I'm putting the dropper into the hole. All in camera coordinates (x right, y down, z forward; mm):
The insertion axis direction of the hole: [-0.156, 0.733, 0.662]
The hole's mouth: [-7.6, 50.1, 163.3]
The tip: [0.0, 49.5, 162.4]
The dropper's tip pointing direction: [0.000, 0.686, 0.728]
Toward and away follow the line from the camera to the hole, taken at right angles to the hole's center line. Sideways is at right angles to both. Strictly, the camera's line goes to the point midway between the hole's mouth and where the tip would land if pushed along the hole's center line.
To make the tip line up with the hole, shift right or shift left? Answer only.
Left

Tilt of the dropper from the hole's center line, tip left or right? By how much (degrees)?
8° right

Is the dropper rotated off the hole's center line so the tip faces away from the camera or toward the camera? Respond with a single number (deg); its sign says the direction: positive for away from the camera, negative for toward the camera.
7
